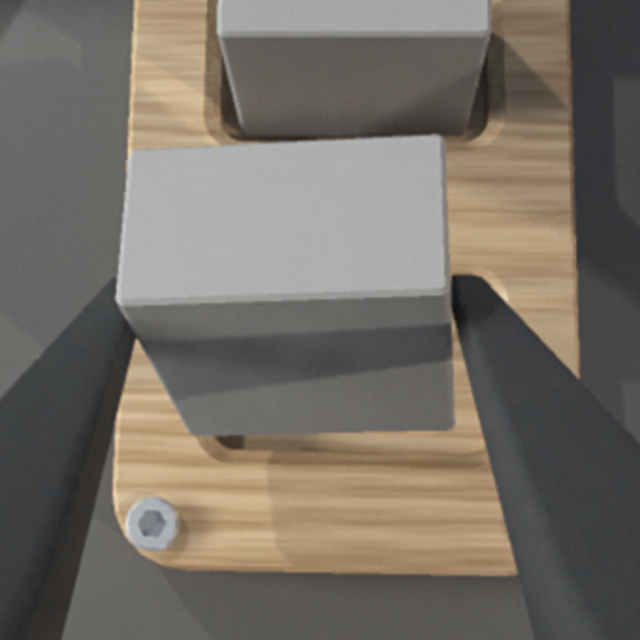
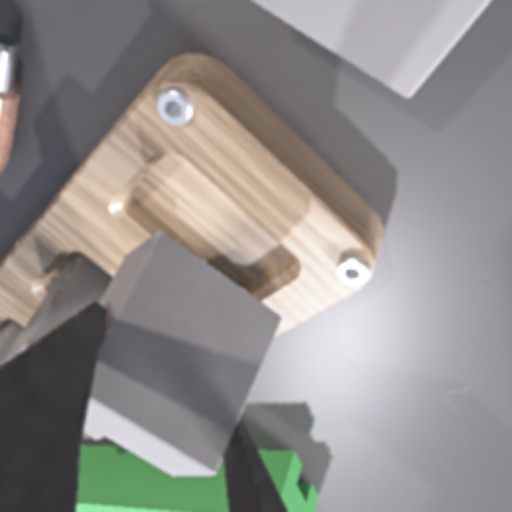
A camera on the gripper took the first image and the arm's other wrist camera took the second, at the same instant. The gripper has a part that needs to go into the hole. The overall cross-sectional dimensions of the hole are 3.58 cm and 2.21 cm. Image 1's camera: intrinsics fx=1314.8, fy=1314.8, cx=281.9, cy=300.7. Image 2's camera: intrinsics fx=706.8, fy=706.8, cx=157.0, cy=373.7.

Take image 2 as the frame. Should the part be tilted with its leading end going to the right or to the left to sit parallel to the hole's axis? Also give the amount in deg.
0.4° left

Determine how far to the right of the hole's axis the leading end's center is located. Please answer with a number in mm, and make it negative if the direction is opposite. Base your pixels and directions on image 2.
4

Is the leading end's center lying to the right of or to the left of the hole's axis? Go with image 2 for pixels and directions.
Right

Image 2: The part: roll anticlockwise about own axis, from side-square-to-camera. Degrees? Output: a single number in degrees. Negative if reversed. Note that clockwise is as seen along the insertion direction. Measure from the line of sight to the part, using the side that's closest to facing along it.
-19.7

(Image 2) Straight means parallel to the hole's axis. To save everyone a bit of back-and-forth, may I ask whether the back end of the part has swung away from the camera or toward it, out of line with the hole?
Away

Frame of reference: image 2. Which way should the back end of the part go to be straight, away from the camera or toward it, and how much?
Toward the camera, 15.3 degrees.

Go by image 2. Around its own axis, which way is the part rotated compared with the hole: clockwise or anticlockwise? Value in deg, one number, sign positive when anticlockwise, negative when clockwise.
0.9
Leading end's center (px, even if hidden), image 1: (320, 366)
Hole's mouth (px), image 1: (351, 362)
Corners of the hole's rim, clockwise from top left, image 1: (213, 276), (492, 278), (494, 452), (208, 448)
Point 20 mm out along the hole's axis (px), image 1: (351, 335)
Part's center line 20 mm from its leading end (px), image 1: (300, 289)
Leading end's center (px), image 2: (203, 285)
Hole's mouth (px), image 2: (203, 239)
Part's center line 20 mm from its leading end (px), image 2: (162, 368)
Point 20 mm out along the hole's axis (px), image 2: (171, 303)
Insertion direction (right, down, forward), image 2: [0.35, -0.74, 0.57]
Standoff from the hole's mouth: 13 mm
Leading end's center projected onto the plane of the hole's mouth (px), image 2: (222, 244)
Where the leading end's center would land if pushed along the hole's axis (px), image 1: (323, 382)

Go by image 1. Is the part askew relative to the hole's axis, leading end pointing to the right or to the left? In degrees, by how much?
4.5° right

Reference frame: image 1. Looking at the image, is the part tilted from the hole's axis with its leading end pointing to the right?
Yes
